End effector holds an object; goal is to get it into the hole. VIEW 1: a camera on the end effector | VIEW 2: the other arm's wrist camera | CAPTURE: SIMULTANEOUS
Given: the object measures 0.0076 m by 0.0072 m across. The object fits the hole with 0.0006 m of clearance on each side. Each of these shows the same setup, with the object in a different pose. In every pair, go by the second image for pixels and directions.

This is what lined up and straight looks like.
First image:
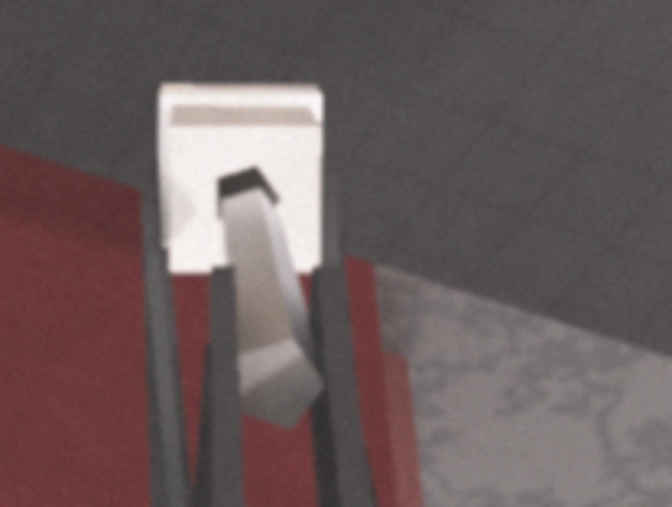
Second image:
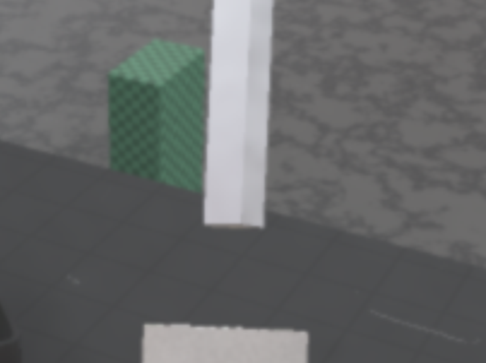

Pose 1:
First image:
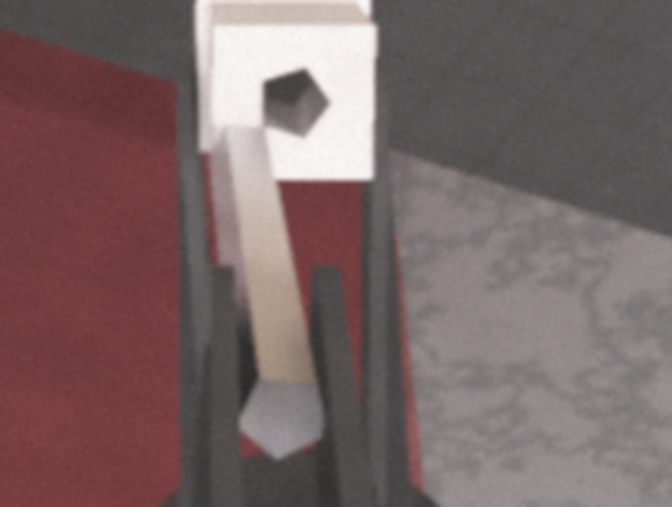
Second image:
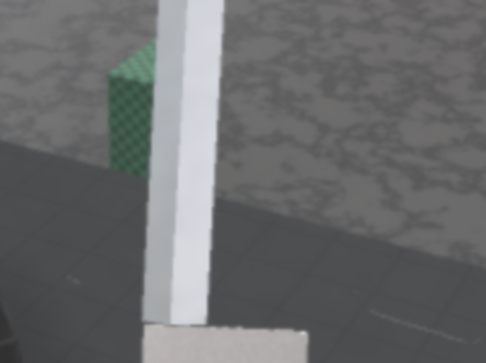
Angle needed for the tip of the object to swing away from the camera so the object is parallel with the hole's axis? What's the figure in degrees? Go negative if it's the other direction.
-5.8
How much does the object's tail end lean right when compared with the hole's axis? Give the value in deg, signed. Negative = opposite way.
0.6
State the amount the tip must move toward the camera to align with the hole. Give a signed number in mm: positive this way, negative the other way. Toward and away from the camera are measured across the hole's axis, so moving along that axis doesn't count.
-6
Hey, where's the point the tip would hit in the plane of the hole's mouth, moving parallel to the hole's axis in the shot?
(175, 326)

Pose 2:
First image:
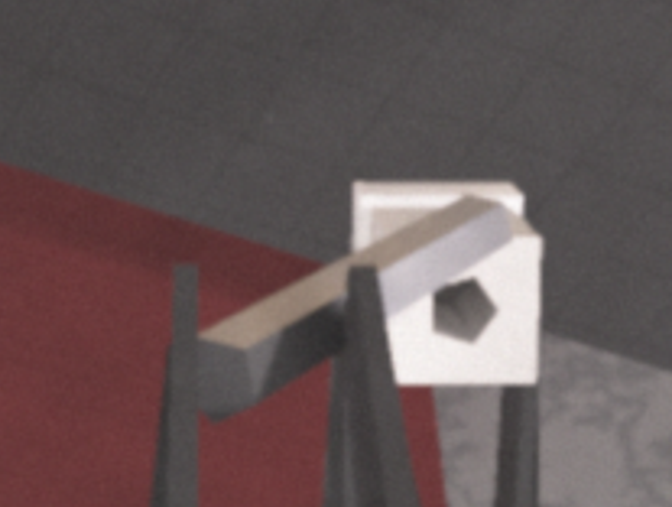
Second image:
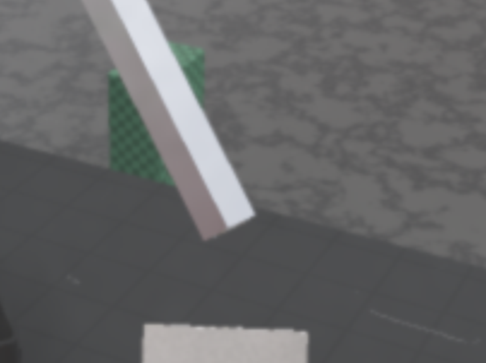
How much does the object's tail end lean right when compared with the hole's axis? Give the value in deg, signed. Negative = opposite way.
-29.4
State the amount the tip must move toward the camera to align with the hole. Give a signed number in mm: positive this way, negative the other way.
14
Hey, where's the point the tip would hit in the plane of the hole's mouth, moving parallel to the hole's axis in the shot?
(226, 327)
